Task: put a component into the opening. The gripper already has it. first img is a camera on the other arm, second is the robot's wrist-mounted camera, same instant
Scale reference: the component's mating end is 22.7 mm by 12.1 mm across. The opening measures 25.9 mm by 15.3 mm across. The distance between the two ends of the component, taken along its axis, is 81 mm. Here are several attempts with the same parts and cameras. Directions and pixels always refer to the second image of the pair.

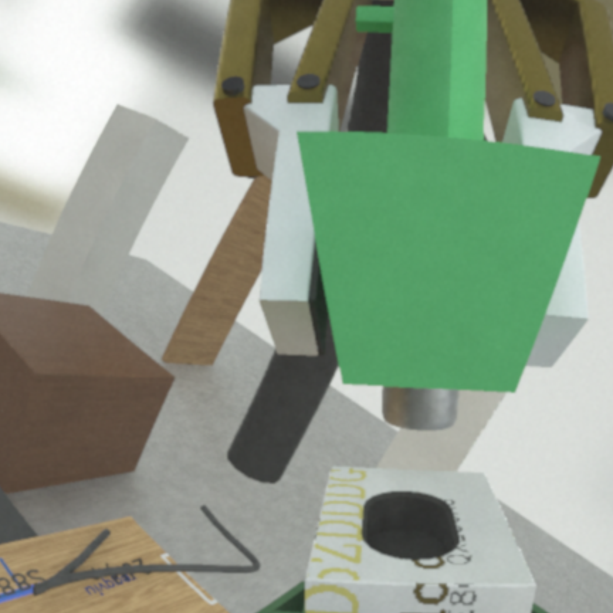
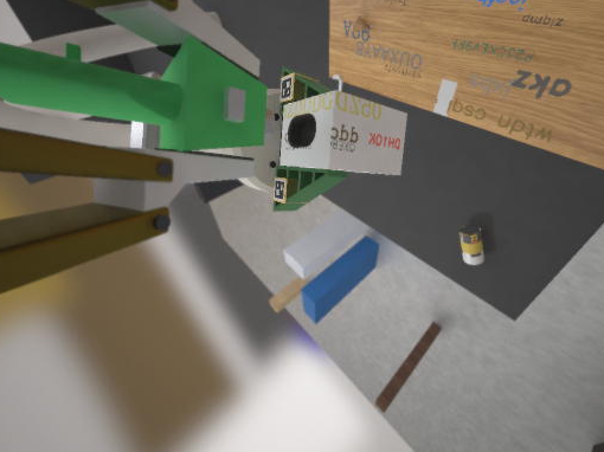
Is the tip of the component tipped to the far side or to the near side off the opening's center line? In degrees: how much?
0°
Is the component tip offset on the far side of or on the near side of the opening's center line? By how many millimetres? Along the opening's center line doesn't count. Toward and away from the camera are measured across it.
0 mm
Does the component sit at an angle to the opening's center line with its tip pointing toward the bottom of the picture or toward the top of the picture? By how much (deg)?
0°

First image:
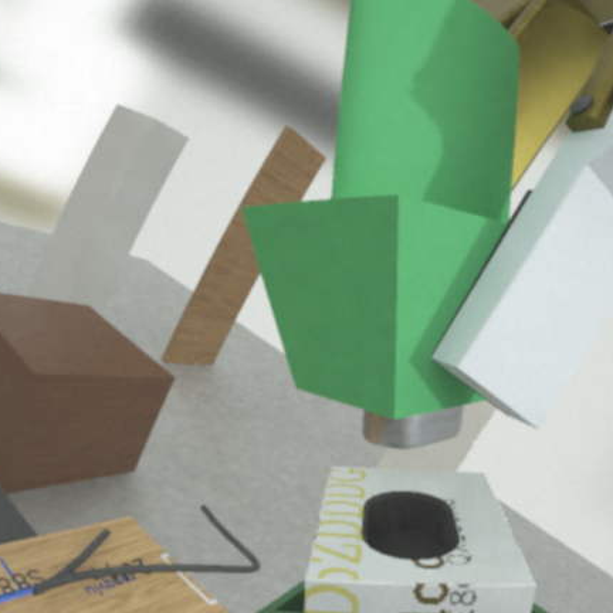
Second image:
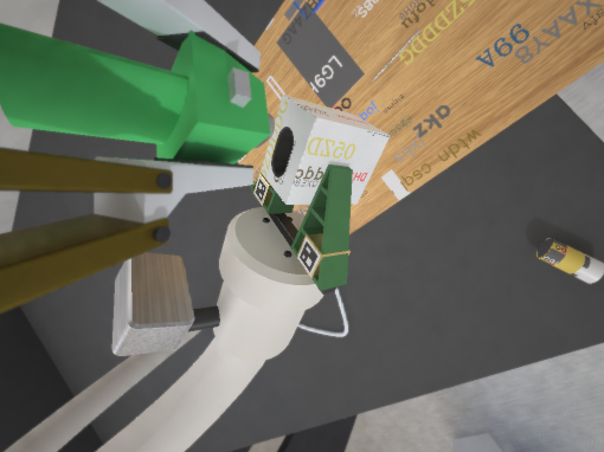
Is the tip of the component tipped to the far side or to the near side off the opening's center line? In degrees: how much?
far side, 2°
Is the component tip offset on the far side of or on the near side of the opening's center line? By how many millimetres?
near side, 3 mm
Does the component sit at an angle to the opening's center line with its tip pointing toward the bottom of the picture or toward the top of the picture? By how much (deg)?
down, 1°
